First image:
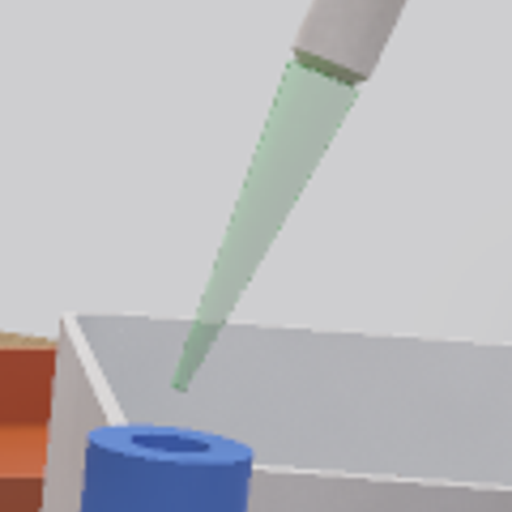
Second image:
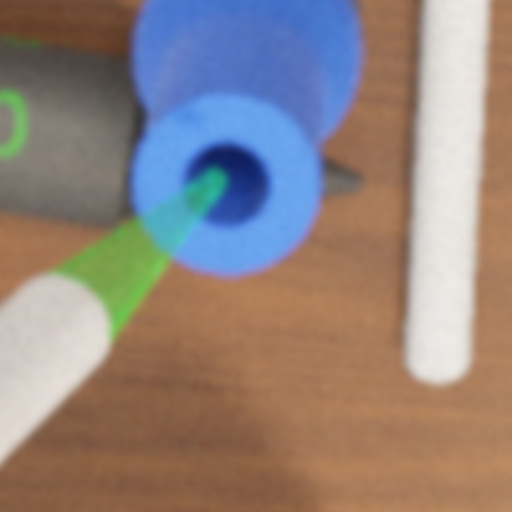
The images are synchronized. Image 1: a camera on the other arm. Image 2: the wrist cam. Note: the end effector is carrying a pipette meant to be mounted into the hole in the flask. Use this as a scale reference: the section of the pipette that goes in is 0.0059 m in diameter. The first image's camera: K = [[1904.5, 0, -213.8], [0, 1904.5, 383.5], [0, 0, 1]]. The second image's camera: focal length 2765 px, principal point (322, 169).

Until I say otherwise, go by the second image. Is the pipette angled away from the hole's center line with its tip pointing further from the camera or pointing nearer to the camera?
nearer
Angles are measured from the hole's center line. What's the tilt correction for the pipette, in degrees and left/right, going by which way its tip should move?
17° left
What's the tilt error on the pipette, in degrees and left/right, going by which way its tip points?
17° right
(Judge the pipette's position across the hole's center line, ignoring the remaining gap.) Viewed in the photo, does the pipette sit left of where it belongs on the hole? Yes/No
Yes
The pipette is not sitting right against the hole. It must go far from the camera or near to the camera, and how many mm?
Far from the camera, by 1.7 mm.
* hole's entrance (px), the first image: (170, 443)
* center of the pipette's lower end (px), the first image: (177, 388)
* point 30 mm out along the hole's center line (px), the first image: (211, 71)
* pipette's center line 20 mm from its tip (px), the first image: (285, 157)
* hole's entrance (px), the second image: (226, 184)
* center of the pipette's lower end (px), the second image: (217, 178)
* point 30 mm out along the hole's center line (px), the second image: (205, 313)
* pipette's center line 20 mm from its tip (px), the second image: (108, 279)
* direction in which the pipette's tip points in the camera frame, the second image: [0.31, -0.32, 0.89]
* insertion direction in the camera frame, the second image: [0.01, -0.26, 0.97]
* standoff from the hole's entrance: 4.9 mm
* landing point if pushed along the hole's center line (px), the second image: (220, 160)
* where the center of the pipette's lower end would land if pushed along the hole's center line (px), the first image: (170, 448)
